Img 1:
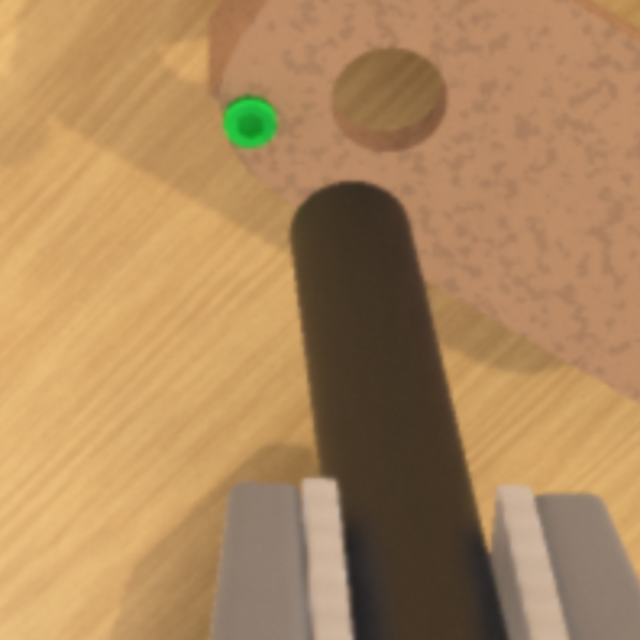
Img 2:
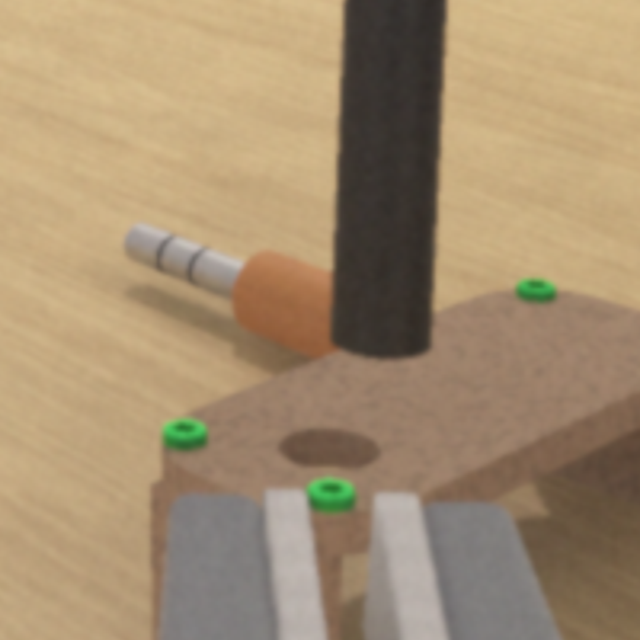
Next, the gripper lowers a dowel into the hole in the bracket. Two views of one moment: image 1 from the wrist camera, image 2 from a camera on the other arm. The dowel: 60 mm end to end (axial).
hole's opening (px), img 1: (389, 100)
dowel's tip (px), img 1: (350, 233)
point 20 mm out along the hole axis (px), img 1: (409, 200)
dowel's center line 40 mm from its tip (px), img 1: (403, 525)
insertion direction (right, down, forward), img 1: [0.03, -0.35, 0.94]
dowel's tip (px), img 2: (380, 341)
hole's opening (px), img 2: (329, 449)
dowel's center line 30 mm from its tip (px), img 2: (392, 74)
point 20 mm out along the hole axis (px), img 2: (330, 279)
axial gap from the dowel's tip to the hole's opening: 15.1 mm
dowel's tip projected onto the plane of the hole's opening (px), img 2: (379, 471)
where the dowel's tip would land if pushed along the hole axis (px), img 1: (339, 156)

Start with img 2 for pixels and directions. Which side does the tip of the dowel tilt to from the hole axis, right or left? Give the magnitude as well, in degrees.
left, 1.9°

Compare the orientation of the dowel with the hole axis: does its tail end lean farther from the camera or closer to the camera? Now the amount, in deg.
farther, 1.4°

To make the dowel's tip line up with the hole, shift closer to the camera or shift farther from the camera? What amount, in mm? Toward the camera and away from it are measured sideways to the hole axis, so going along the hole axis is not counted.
farther, 5.4 mm
